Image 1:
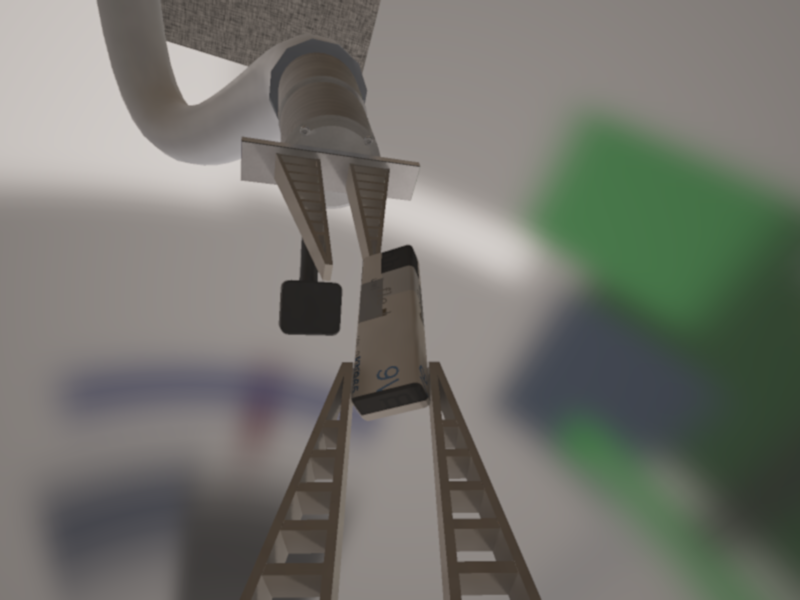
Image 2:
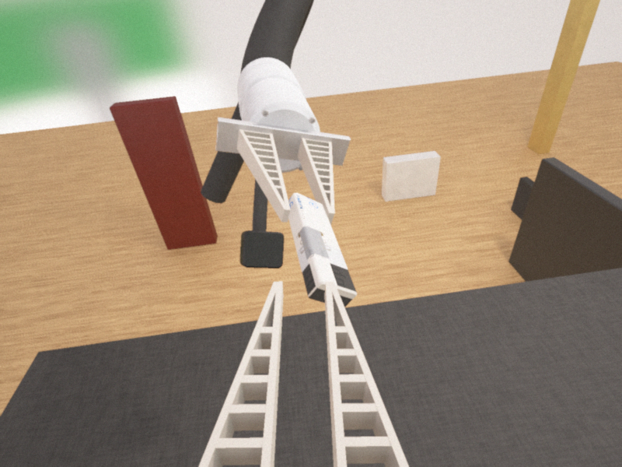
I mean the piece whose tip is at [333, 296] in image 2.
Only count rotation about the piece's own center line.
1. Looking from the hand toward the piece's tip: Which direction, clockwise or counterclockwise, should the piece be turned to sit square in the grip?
Clockwise

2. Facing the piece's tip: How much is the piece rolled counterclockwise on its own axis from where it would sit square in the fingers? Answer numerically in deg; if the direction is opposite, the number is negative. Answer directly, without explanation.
-21
